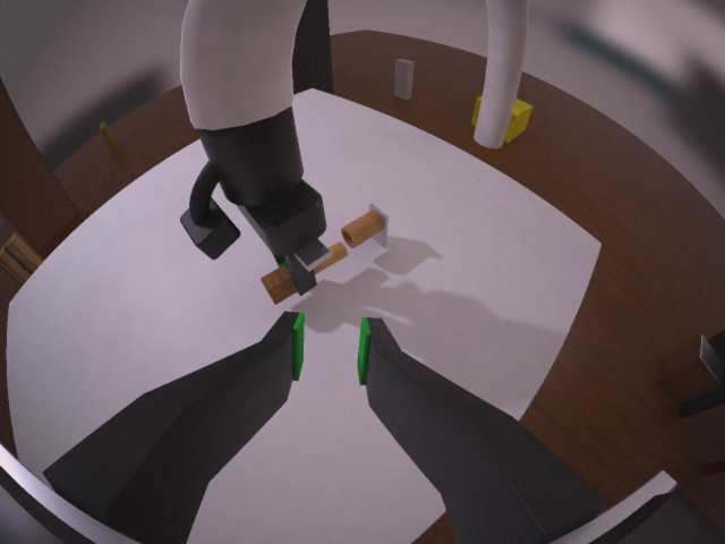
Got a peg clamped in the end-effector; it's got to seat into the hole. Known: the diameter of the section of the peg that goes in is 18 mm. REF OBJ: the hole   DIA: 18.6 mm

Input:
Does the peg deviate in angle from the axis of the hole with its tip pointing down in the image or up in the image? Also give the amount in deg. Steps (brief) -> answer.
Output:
Tip at (343,248)
50 mm back along its center line: (303,271)
If it were straight, that would be at (305,273)
The difference has a component of 2.5 px up in the image
At about 0.96 px/mm, that's 2.5 / 0.96 = 2.6 mm
Its back end leans asin(2.6 / 50) = 3° that way, so its tip points down in the image
So: down, 3 deg
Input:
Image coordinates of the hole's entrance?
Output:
(347,238)
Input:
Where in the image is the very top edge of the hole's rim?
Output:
(343,230)
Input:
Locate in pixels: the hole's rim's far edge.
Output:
(345,239)
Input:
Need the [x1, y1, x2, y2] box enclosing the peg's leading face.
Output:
[338, 241, 347, 256]
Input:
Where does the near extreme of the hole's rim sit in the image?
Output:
(350,236)
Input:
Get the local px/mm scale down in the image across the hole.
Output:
0.9
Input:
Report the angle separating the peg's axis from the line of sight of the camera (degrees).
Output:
71 deg
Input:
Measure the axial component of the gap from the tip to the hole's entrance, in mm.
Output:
10.5 mm
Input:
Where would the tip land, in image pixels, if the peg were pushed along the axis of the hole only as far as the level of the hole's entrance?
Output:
(350,244)
